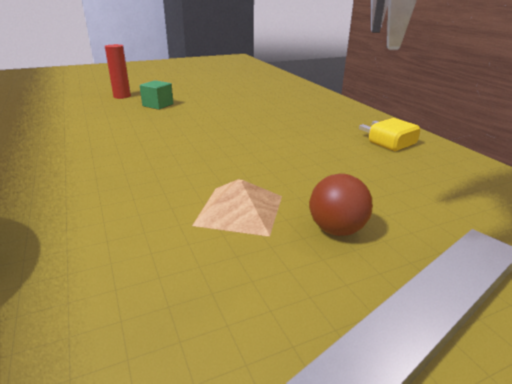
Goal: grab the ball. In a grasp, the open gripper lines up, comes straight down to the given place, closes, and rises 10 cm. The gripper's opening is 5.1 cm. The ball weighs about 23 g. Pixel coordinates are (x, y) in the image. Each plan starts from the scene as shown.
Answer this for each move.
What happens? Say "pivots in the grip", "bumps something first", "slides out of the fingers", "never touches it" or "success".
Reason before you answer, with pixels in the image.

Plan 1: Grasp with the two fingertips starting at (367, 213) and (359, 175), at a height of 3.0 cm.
Way in: clear.
The fingers overlap it by 0.8 cm from their tips.
They meet a corner or a slope.
That's too steep for friction to hold.
Answer: slides out of the fingers

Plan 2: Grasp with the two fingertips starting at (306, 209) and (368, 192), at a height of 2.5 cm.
Way in: clear.
The fingers overlap it by 1.7 cm from their tips.
Width at the pads: 3.9 cm
Once gripped, the pads press on it about 10° from head-on.
Weight: about 23 g
Center of mass: (340, 204), 0.0 cm horizontally from the middle of where it's gripped
The pads can hold that.
Answer: success

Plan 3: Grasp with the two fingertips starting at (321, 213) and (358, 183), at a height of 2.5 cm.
Way in: clear.
The fingers overlap it by 1.6 cm from their tips.
Width at the pads: 3.9 cm
Once gripped, the pads press on it about 10° from head-on.
Weight: about 23 g
Center of mass: (340, 204), 0.1 cm horizontally from the middle of where it's gripped
The pads can hold that.
Answer: success
